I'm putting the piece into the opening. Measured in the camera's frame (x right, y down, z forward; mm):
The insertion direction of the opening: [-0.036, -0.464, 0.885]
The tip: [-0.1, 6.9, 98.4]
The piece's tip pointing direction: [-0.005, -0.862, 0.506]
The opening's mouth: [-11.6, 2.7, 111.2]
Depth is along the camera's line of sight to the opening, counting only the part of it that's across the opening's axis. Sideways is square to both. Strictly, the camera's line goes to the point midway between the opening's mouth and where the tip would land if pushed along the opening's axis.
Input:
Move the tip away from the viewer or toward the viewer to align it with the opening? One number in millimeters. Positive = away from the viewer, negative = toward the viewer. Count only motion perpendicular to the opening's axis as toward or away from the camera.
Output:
3
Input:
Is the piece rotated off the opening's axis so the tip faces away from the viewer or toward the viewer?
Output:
Toward
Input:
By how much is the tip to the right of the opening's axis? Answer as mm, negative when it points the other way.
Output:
11
